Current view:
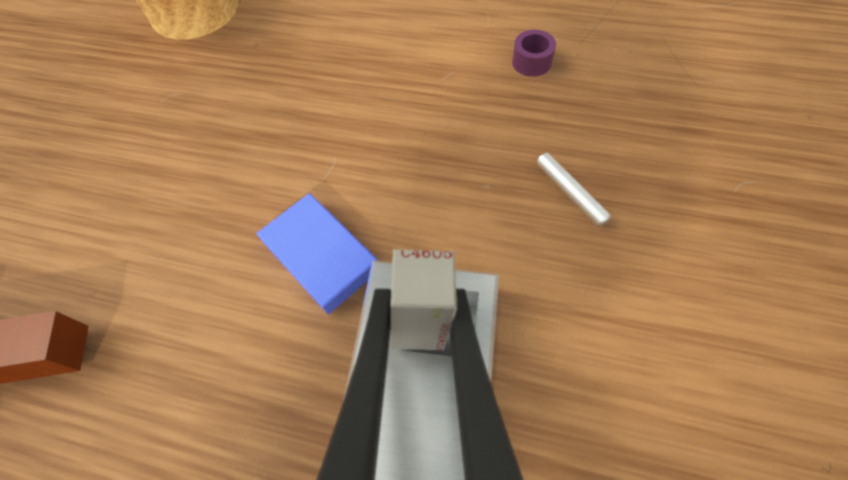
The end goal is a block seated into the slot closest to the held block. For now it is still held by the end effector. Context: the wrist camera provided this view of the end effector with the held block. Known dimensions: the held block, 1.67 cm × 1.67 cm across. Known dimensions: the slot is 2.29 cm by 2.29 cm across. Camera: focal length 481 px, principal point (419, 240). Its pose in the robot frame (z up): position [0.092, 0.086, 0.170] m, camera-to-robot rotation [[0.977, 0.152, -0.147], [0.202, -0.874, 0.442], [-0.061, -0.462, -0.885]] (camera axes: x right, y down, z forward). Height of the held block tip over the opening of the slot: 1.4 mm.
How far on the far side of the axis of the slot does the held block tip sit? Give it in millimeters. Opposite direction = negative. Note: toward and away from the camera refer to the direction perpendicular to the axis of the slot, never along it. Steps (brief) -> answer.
Tip at (417, 325), slot at (441, 320)
Gap along the axis ≈ 1.4 mm
Pushed straight in, it lands at (417, 326)
Its miss has a component of 2.6 px to the near side
Scale that way ≈ 2.94 px/mm
Offset = 2.6 / 2.94 = 0.9 mm
Answer: -0.9

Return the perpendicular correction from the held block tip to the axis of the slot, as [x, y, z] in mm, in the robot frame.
[7.2, 3.4, 0.0]

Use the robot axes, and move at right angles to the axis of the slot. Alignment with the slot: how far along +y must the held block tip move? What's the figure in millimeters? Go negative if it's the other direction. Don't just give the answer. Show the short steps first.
Move right ≈ 7.9 mm, along [0.95, 0.32, 0.00]
Move to the far side ≈ 0.9 mm, along [-0.32, 0.95, 0.00]
y: 7.9 × 0.32 + 0.9 × 0.95 = 3.4 mm
Answer: 3.4

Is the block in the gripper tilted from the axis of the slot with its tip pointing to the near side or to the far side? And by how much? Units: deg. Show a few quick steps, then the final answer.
If it were straight, the block would be seen about 18° from end-on
It's seen about 21° from end-on
Its upper end leans 21 - 18 = 3° to the far side, so its tip points to the near side
Answer: Near side, 3°

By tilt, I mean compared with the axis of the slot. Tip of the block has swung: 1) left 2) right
1

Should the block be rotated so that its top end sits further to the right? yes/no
no

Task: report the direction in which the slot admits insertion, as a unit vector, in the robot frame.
[0.00, 0.00, -1.00]

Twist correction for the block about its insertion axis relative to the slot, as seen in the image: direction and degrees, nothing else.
clockwise 8°

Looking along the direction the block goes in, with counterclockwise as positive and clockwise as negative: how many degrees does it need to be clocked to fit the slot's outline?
-8°

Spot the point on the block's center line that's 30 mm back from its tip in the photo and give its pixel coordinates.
(422, 285)

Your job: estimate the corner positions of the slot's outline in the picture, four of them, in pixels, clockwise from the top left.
(412, 284), (479, 291), (472, 359), (401, 350)

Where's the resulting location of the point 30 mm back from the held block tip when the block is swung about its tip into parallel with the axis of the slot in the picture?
(410, 291)
